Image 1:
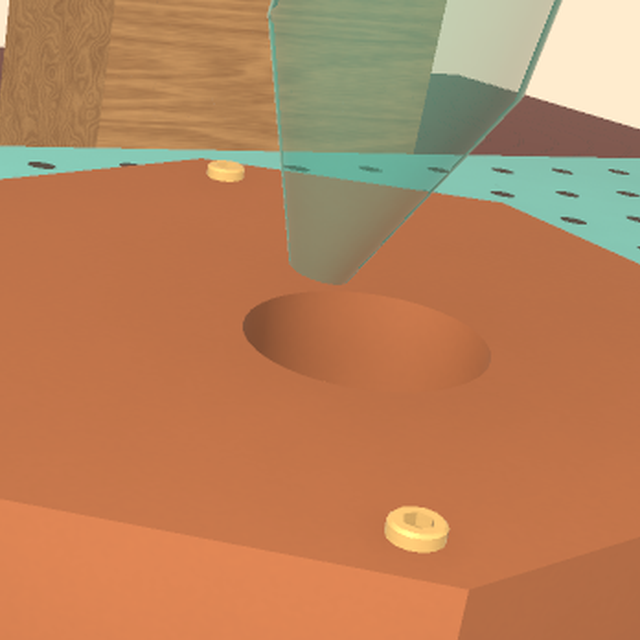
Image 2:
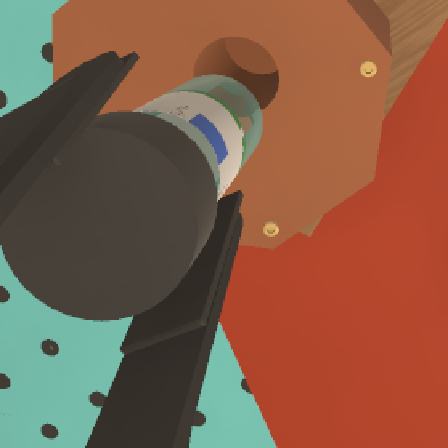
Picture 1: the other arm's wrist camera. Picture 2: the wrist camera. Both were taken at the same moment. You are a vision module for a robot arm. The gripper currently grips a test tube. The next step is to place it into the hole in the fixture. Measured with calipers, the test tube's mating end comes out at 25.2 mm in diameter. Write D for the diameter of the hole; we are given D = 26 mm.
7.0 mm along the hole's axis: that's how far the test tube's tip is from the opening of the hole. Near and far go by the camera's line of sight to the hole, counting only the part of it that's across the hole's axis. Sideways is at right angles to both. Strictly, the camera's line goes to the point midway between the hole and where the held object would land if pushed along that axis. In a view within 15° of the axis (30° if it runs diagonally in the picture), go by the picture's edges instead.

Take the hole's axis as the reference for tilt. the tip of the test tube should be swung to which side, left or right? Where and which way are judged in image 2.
left
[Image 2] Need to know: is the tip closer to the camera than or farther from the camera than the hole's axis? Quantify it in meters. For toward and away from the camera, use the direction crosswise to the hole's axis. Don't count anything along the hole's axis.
0.0046 m farther
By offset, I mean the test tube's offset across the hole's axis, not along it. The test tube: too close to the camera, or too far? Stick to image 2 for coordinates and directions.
Too far
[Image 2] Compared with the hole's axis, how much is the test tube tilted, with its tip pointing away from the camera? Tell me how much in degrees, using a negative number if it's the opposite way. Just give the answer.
9
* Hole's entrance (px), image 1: (366, 338)
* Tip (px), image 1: (318, 270)
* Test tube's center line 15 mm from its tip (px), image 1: (368, 130)
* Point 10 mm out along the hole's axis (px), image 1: (381, 247)
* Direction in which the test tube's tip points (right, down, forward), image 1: [-0.26, 0.83, 0.50]
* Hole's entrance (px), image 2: (236, 77)
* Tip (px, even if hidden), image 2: (234, 104)
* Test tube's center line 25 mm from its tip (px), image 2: (211, 124)
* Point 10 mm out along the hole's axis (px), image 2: (228, 89)
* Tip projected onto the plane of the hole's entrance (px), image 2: (239, 95)
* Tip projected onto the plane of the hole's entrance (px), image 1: (309, 334)
